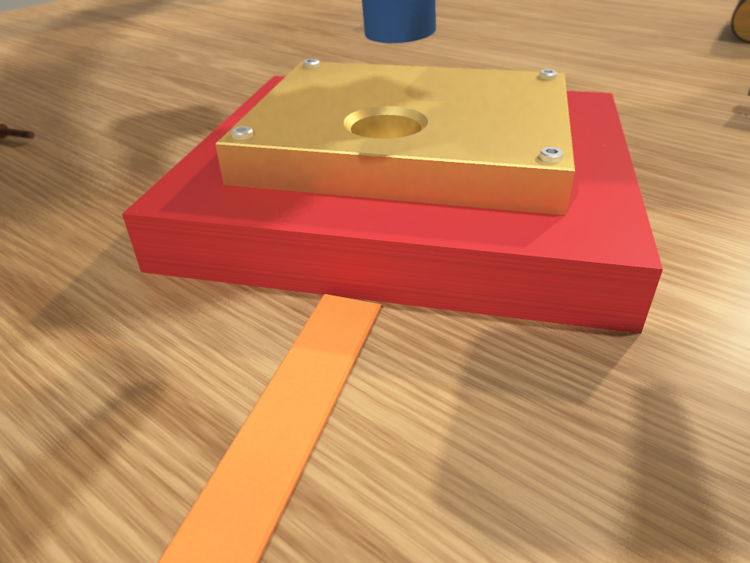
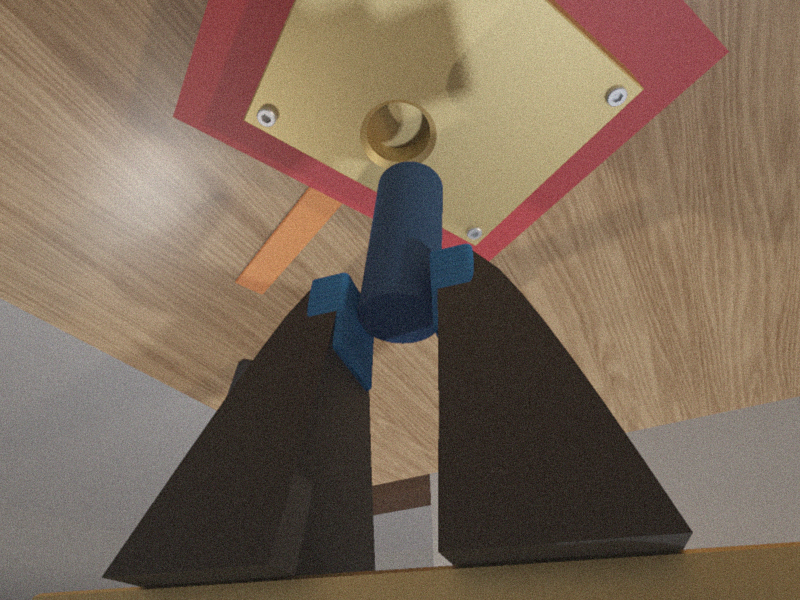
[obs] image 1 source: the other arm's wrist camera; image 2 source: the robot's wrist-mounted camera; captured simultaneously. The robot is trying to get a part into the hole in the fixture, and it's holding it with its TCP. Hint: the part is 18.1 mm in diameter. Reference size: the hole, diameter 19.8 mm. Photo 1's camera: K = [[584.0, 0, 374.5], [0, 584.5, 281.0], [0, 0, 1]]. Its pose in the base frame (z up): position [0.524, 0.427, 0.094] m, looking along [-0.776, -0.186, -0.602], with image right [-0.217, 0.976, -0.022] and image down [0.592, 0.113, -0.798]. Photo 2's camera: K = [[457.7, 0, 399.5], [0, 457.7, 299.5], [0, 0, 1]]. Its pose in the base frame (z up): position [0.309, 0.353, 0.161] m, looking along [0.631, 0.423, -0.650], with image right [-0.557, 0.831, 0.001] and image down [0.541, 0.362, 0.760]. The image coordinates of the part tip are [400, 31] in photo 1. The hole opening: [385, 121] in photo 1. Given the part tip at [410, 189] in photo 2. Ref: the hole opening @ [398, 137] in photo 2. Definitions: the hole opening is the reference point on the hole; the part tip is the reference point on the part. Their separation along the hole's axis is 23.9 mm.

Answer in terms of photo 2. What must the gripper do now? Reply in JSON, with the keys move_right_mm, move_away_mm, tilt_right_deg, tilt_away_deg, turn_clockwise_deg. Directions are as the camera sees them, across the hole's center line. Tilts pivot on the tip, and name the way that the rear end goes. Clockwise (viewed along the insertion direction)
{"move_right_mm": -3.4, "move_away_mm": -2.1, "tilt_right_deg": 4, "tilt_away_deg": -1, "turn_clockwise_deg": 0}
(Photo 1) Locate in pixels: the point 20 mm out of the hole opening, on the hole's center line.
[384, 46]
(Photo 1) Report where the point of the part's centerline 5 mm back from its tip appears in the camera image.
[399, 10]
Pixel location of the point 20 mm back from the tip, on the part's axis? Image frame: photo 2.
[405, 239]
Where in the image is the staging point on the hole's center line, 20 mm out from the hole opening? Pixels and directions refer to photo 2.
[398, 174]
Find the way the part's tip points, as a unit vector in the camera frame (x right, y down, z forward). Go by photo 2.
[0.07, -0.77, 0.63]
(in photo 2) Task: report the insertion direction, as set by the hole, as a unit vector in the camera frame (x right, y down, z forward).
[0.00, -0.76, 0.65]
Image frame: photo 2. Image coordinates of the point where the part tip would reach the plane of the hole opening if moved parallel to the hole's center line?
[409, 143]
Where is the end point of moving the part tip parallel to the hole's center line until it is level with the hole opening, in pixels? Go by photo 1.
[399, 122]
